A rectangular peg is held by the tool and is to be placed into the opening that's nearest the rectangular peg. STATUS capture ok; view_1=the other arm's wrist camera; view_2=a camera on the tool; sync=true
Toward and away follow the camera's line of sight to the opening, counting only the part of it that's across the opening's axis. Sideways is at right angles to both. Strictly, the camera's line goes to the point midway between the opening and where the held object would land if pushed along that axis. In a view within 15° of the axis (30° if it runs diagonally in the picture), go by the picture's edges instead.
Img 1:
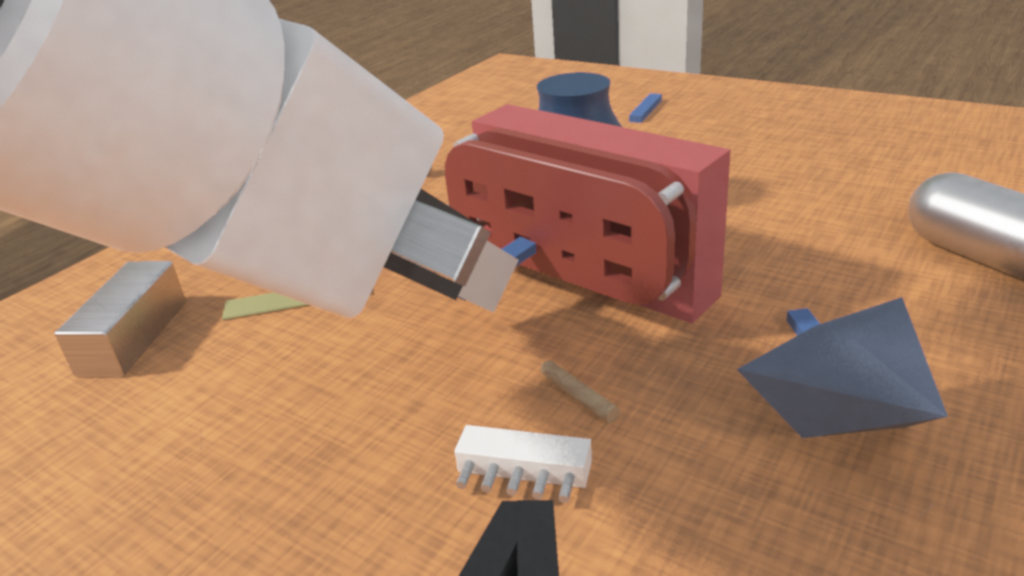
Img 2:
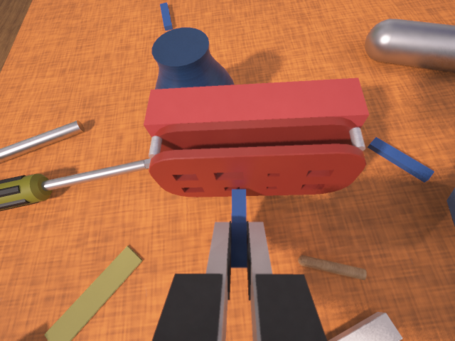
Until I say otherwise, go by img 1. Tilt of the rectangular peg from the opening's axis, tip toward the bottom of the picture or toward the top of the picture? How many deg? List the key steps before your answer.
Tip at [528, 244]
10 mm back along its center line: [512, 255]
If it were straight, that would be at [512, 255]
The difference has a component of 0.0 px toward the bottom of the picture
At about 2.54 px/mm, that's 0.0 / 2.54 = 0.0 mm
Its tail end leans asin(0.0 / 10) = 0° that way
=> 0°
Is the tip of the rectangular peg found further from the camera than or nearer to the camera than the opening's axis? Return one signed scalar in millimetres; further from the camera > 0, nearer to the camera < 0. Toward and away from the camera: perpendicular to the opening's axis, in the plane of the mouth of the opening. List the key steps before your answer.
Img 1: tip at [528, 244], opening at [522, 240]
Img 2: tip at [238, 190], opening at [232, 189]
Let g be the gap along the axis, d the offset away from img 1's camera, and s the offset downward in img 1
s ≈ 2.6 mm
In img 1 it looks -1.0 mm out along the axis: 0.76 g + 0.65 d = -1.0
In img 2 it looks 4.0 mm across the axis (right is positive): -0.71 d + 0.7 s = 4.0
Solving: g = 1.3 mm, d = -3.1 mm
=> -3.1
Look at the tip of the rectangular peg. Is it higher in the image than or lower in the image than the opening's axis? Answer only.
lower
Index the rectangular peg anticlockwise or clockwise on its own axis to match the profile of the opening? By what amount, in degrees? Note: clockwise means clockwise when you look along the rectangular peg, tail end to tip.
anticlockwise, 4°
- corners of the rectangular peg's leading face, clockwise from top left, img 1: [520, 236], [535, 243], [536, 252], [520, 246]
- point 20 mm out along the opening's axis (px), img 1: [490, 262]
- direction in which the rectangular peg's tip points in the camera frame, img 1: [0.64, -0.45, 0.62]
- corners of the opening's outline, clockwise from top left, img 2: [223, 187], [239, 187], [239, 190], [225, 190]
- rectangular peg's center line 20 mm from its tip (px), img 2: [239, 224]
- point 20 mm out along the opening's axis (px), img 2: [231, 222]
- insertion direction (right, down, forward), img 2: [0.01, -0.90, 0.44]
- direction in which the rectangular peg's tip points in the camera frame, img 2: [0.01, -0.90, 0.44]
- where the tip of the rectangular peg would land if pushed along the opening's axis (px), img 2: [238, 188]
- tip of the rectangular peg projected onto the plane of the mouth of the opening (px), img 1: [530, 243]
